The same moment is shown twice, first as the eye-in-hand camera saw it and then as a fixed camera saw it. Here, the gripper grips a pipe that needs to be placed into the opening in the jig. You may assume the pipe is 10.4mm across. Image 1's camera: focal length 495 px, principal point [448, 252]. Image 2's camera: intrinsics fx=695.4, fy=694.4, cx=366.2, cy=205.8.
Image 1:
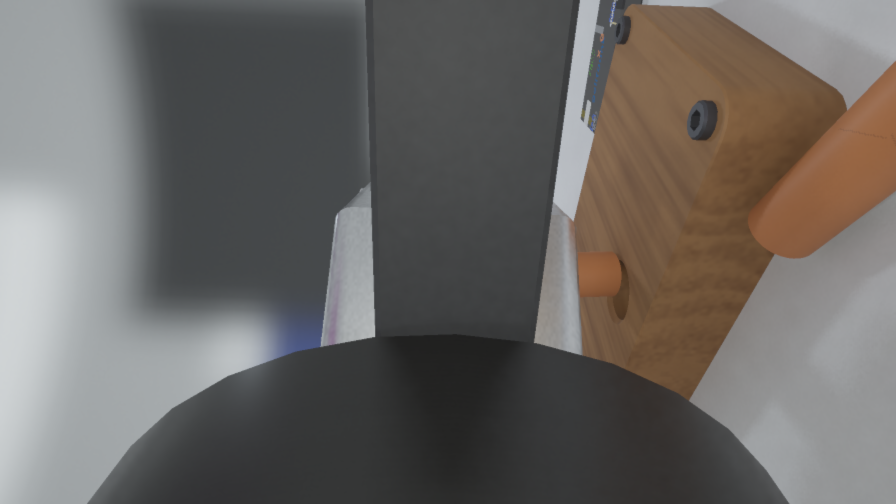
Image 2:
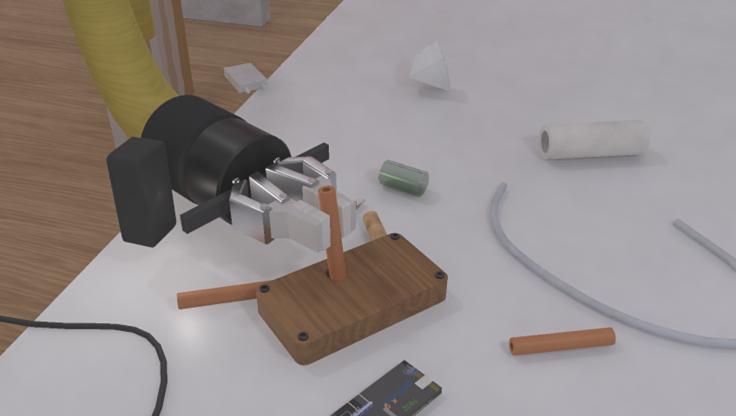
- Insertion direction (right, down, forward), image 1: [1.00, 0.04, 0.00]

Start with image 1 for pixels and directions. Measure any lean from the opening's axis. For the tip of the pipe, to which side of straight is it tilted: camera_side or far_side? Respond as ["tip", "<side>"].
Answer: ["tip", "far_side"]

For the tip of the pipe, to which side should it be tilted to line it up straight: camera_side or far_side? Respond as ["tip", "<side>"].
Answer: ["tip", "camera_side"]

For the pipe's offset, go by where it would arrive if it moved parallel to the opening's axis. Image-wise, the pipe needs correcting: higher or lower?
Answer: Lower

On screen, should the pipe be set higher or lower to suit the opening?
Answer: lower
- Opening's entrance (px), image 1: [617, 291]
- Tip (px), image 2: [337, 275]
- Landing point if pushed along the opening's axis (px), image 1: [614, 273]
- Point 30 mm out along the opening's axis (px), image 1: [484, 286]
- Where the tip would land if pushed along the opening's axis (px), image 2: [337, 276]

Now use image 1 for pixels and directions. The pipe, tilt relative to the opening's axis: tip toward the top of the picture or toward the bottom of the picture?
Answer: Up

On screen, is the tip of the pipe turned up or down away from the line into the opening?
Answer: up
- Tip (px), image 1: [610, 273]
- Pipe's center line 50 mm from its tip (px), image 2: [328, 206]
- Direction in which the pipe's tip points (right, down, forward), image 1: [0.99, -0.02, 0.12]

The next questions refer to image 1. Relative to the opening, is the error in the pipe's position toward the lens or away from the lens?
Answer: Away from the lens

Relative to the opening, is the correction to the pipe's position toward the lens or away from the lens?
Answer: Toward the lens
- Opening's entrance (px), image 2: [336, 272]
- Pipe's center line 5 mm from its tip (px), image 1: [590, 274]
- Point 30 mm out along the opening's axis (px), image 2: [335, 233]

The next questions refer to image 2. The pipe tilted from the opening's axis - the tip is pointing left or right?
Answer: Right
